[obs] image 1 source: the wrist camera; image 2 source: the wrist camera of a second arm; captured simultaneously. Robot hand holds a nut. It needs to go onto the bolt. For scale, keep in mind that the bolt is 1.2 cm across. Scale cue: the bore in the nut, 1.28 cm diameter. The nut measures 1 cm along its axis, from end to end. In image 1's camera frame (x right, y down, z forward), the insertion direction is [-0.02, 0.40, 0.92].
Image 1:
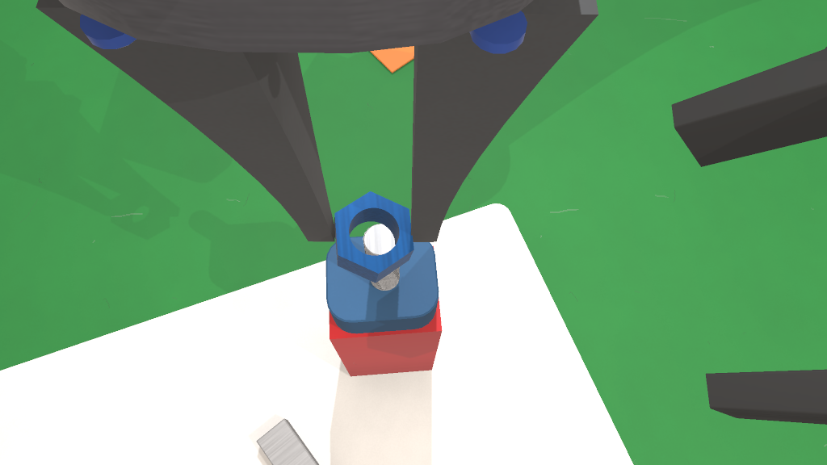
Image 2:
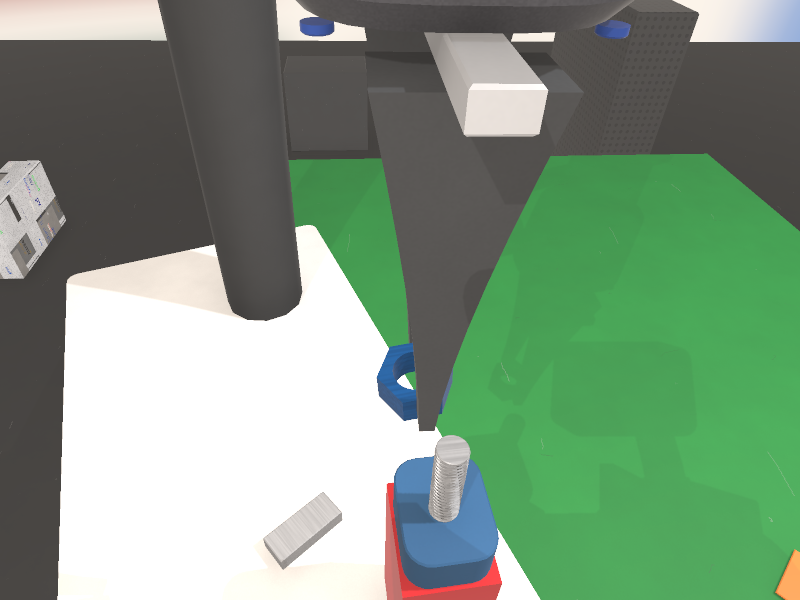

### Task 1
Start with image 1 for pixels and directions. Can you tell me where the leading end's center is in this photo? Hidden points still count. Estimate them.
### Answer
(371, 243)

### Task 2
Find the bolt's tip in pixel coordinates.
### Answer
(380, 239)

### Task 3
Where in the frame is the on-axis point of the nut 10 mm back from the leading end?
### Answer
(374, 231)

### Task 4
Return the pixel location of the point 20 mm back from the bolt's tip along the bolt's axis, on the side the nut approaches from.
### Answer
(378, 213)

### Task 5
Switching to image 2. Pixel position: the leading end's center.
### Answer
(415, 389)

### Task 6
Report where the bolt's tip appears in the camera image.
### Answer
(452, 449)

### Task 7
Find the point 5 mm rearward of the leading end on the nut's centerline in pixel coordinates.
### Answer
(415, 380)

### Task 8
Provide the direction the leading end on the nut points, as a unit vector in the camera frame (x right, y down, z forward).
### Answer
[0.04, 0.67, 0.74]

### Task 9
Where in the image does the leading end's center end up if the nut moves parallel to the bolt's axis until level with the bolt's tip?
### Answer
(411, 448)

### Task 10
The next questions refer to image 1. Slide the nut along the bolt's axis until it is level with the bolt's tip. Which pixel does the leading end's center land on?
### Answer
(376, 278)

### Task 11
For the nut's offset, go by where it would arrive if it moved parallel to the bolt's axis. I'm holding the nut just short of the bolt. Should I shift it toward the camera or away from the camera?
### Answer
I should shift it away from the camera.

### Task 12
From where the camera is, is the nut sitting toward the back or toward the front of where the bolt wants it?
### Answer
front

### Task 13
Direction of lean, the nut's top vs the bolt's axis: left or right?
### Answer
Right

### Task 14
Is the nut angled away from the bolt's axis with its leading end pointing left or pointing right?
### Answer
Left
